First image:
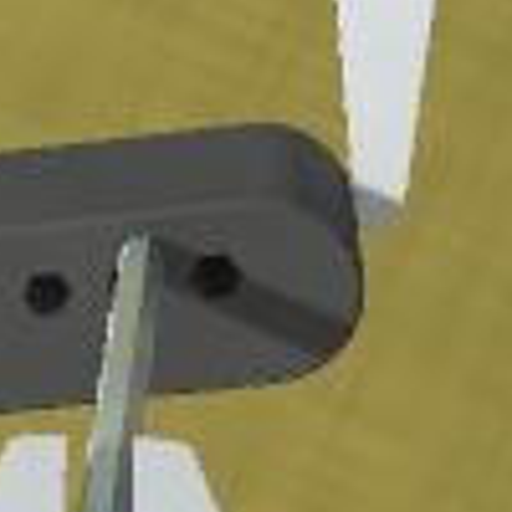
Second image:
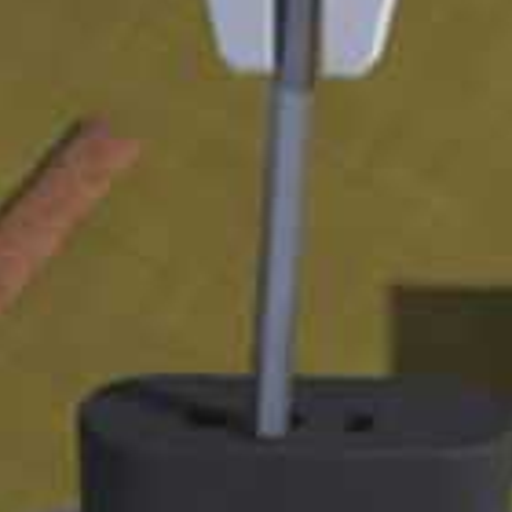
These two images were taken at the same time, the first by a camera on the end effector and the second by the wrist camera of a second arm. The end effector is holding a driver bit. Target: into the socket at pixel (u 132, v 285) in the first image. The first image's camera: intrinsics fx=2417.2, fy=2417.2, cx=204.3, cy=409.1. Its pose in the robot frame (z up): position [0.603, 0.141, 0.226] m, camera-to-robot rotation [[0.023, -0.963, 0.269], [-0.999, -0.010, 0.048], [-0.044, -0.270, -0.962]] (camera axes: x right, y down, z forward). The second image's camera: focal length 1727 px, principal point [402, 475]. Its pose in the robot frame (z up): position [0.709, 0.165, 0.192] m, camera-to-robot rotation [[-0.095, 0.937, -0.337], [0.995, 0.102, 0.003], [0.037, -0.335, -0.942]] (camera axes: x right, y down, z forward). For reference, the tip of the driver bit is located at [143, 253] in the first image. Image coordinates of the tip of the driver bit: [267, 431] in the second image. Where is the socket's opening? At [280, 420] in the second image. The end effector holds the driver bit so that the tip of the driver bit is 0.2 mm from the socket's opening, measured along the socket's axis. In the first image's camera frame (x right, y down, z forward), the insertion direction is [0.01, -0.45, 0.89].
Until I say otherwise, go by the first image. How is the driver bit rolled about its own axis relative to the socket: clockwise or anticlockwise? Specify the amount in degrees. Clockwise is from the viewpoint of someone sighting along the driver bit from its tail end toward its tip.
Hard to tell from this view: probably between 15° clockwise and 14° anticlockwise. A closer look or another angle would help.
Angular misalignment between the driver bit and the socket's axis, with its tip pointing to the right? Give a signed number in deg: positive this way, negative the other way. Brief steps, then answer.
Tip at [143, 253]
30 mm back along its center line: [109, 488]
If it were straight, that would be at [128, 450]
The difference has a component of 16.4 px to the left
At about 16.44 px/mm, that's 16.4 / 16.44 = 1.0 mm
Its tail end leans asin(1.0 / 30) = 2° that way, so its tip points to the right
Answer: 2
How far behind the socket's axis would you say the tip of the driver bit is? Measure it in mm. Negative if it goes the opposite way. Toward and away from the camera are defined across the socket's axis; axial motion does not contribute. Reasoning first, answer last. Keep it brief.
The first image: tip at [143, 253], socket at [132, 285]
The second image: tip at [267, 431], socket at [280, 420]
Let g be the gap along the axis, d the offset away from the first image's camera, and s the offset to the right in the first image
s ≈ 0.6 mm
In the first image it looks -2.3 mm out along the axis: 0.41 g + 0.91 d = -2.3
In the second image it looks -0.9 mm out along the axis: 0.9 g + 0.43 d + 0.09 s = -0.9
Solving: g = 0.2 mm, d = -2.6 mm
Answer: -2.6
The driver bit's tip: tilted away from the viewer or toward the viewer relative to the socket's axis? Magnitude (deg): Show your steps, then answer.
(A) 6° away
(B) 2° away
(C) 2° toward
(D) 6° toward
If it were straight, the driver bit would be seen about 23° from end-on
It's seen about 29° from end-on
Its tail end leans 29 - 23 = 6° away from the viewer, so its tip points toward the viewer
Answer: D
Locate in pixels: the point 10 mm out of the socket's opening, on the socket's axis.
[127, 345]
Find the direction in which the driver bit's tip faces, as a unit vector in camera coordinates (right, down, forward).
[0.05, -0.53, 0.85]
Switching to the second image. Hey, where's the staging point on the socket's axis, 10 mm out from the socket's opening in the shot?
[283, 306]
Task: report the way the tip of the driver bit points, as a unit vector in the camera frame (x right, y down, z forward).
[-0.10, 0.92, 0.38]
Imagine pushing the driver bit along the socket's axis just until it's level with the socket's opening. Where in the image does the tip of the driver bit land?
[267, 434]
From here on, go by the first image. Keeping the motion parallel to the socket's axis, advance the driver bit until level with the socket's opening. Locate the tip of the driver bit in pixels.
[143, 252]
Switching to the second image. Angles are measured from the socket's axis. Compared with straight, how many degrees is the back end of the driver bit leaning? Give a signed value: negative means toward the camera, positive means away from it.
+5°
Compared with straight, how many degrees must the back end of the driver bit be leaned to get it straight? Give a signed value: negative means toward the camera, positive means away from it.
-5°
